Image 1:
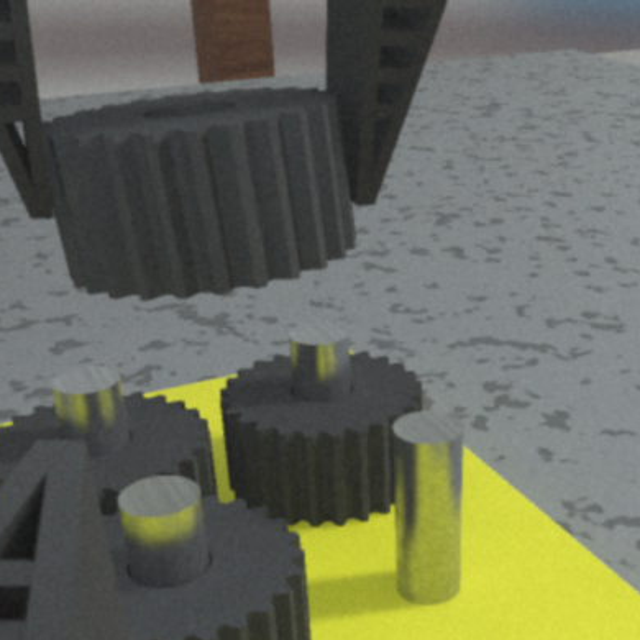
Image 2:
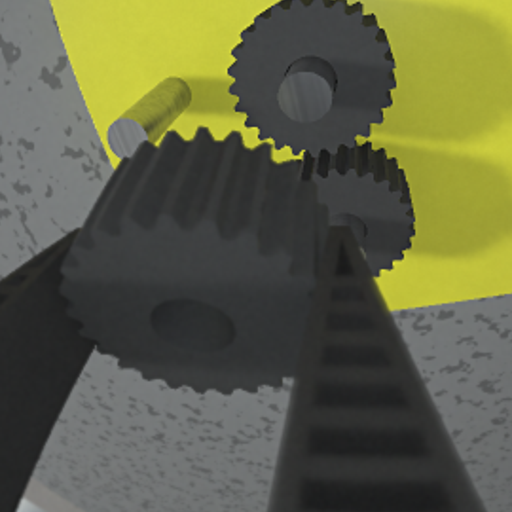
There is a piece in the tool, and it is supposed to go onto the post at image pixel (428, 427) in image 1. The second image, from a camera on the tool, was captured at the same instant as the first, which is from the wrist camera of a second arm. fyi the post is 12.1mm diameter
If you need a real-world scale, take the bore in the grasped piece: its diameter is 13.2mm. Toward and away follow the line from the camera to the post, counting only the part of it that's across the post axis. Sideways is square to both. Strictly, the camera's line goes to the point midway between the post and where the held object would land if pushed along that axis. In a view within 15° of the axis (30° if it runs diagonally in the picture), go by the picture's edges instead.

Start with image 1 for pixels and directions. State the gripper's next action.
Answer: Tilt the piece's rear end 4.9° to the right and 4.2° nearer to the camera, pivoting on its leading end. Shift the piece 32.2 mm to the right and 1.8 mm further from the camera. Then slide it straight on.
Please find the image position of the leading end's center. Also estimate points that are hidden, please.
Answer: x=216, y=256
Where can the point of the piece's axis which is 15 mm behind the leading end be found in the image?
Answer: x=197, y=153
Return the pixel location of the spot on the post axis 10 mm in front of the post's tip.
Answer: x=428, y=373
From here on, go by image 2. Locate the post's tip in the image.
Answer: x=127, y=140
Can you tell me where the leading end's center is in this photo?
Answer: x=214, y=232
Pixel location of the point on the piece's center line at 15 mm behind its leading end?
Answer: x=199, y=296
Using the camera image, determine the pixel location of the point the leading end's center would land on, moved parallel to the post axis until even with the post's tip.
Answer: x=249, y=153
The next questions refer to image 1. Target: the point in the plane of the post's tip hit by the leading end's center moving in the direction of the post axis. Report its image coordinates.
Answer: x=236, y=441
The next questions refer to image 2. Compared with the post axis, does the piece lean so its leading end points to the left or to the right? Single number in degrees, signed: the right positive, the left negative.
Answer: -6.4
